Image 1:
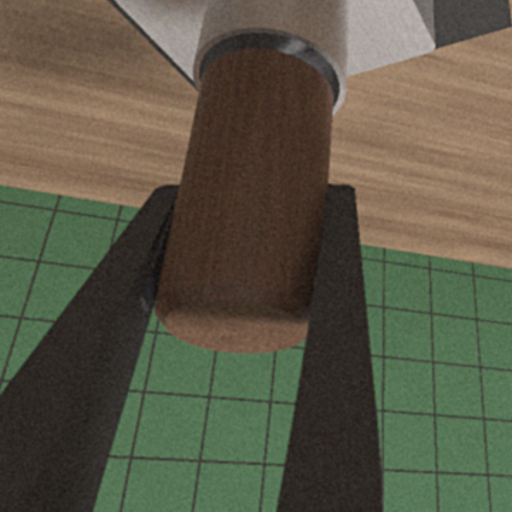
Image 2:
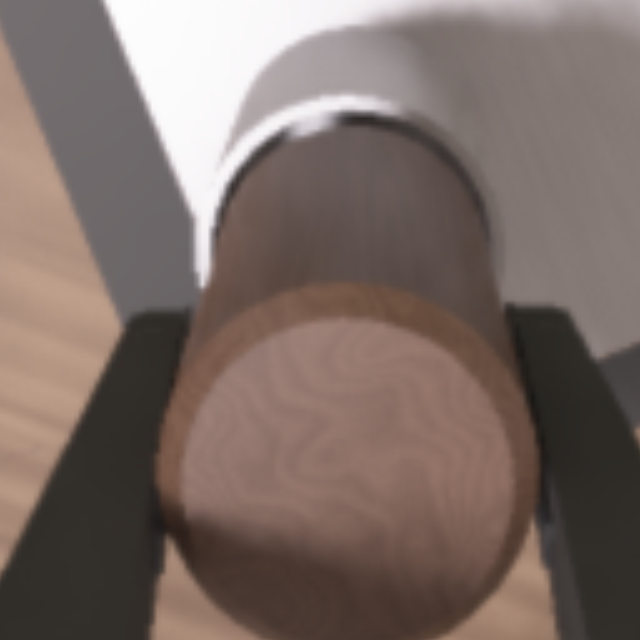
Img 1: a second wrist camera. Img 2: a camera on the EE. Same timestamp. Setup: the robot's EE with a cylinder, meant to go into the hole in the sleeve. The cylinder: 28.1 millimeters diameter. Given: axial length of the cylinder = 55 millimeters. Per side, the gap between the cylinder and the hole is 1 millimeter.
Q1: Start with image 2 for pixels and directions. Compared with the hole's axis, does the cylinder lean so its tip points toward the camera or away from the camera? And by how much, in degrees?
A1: 0 deg
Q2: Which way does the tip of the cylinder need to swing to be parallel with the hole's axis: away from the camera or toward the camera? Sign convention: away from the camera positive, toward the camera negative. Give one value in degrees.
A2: 0
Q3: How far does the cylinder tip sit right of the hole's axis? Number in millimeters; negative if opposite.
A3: 0.2
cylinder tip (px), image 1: (269, 89)
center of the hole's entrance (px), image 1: (270, 84)
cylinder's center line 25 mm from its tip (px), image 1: (256, 184)
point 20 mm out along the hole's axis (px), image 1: (261, 158)
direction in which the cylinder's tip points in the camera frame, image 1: [-0.02, -0.85, 0.52]
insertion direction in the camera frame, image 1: [-0.02, -0.85, 0.52]
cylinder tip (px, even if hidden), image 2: (352, 254)
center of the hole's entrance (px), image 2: (350, 251)
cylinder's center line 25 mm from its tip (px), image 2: (350, 337)
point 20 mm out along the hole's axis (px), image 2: (348, 313)
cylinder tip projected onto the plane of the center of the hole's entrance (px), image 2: (352, 251)
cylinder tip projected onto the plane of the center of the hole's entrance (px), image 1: (269, 84)
